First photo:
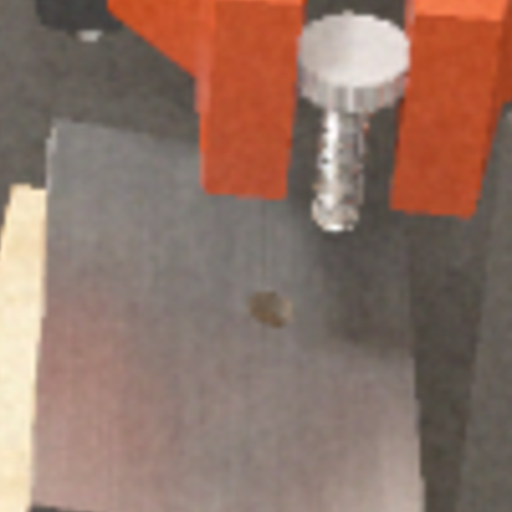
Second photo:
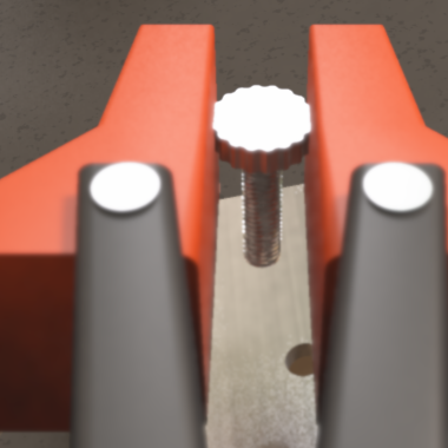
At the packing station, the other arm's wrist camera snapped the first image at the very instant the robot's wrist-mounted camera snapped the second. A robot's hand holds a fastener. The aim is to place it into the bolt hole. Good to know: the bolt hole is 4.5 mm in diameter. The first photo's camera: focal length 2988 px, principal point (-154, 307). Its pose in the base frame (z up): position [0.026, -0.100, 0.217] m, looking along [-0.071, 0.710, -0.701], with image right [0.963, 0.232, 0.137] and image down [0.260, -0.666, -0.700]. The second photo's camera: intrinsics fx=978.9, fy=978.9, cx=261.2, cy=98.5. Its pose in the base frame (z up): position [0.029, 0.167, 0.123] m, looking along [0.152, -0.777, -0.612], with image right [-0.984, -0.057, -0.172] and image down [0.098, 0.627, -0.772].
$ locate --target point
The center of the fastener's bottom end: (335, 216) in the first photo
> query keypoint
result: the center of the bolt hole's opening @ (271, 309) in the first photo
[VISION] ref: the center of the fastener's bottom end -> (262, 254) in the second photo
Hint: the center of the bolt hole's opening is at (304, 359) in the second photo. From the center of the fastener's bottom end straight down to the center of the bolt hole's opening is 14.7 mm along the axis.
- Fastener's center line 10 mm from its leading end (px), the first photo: (344, 128)
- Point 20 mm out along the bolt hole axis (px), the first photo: (326, 145)
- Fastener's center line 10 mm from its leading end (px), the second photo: (262, 184)
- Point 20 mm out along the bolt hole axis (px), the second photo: (275, 236)
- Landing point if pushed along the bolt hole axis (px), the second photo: (284, 342)
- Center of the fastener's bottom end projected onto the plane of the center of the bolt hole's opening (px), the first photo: (294, 334)
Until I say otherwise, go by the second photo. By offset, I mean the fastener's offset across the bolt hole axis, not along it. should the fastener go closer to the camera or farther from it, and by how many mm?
closer to the camera, 3.0 mm
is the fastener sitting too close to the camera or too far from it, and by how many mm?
too far from the camera, 3.0 mm
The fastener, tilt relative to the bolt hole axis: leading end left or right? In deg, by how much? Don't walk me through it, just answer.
Left, 10 degrees
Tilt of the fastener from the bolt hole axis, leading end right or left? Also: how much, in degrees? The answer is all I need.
Left, 10 degrees
